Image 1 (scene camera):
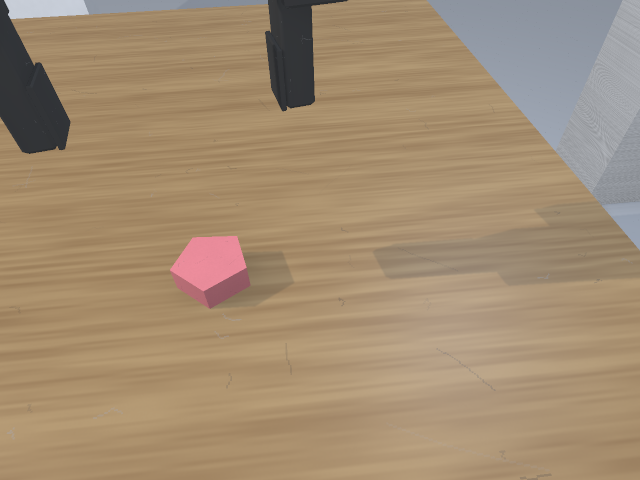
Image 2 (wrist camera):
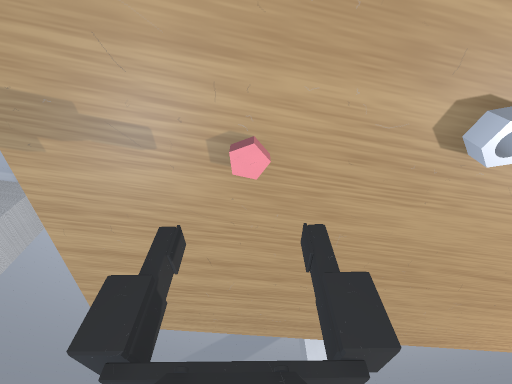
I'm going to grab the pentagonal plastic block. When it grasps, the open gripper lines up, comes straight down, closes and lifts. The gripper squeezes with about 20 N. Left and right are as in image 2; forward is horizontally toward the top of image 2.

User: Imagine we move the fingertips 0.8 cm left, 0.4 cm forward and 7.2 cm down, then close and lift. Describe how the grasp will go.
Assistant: It's held firmly, and lifts cleanly.

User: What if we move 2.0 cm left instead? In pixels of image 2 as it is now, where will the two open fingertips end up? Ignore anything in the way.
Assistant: (152, 234) and (270, 232)

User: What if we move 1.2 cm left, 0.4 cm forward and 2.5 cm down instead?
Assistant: (173, 203) and (279, 201)

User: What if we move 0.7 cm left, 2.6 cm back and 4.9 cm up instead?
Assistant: (158, 337) and (297, 336)

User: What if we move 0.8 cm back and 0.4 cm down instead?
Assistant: (187, 237) and (299, 235)

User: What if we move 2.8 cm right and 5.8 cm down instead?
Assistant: (234, 180) and (324, 178)

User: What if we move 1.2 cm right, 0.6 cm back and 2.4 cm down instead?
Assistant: (210, 214) and (312, 213)

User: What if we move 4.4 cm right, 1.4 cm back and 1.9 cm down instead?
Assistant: (253, 226) and (355, 225)

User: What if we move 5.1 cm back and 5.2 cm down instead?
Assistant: (207, 228) and (286, 226)
